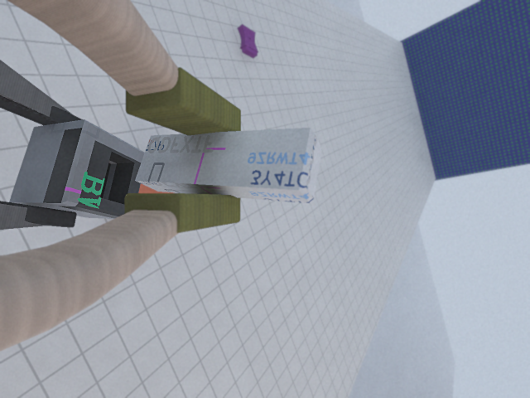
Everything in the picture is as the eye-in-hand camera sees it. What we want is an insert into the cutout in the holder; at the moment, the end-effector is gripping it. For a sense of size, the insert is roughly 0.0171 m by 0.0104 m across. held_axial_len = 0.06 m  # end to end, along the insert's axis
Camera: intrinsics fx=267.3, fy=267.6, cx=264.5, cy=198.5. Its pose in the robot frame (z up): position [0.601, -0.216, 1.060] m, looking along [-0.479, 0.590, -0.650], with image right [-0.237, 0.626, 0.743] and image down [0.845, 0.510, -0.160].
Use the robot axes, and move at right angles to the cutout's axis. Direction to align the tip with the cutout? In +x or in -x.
+x
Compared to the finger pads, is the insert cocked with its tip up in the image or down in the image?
up
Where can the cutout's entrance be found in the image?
(118, 178)
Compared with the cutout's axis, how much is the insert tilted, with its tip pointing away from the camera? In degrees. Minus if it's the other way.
+6
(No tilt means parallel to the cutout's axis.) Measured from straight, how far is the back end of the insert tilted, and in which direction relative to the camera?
6°, toward the camera
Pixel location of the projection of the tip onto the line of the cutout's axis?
(148, 177)
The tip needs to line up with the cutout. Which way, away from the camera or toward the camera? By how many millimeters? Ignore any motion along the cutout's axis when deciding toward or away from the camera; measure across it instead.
2.2 mm toward
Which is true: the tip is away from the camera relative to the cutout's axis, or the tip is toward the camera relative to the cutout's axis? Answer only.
away
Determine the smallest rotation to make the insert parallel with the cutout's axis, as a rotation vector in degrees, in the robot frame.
[-3, -6, 2]
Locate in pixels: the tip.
(152, 164)
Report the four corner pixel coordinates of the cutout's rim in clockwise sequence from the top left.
(111, 151), (134, 162), (125, 204), (100, 197)
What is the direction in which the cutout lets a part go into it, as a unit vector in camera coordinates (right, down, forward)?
[-0.93, -0.01, 0.36]
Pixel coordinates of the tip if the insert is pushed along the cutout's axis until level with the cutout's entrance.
(122, 165)
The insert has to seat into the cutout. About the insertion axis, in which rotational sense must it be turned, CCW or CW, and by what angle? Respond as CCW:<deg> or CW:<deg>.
CCW:4
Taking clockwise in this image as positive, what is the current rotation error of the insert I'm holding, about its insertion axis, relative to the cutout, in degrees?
+4°
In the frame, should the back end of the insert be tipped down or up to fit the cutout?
up
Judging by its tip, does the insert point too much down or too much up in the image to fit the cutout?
up
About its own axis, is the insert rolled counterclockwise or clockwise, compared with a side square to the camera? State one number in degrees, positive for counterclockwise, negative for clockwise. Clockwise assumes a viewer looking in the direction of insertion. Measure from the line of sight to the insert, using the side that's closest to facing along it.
-25
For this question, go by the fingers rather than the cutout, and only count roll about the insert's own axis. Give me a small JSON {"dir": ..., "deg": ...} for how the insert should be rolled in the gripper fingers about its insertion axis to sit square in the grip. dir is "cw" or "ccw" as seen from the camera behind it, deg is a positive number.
{"dir": "ccw", "deg": 19}
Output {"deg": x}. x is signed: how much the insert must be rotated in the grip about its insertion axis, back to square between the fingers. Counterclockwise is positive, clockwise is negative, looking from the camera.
{"deg": 19}
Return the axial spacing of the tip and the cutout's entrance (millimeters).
14.6
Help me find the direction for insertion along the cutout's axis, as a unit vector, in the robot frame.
[0.04, -0.38, -0.93]
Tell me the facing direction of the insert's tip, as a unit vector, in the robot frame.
[-0.06, -0.33, -0.94]
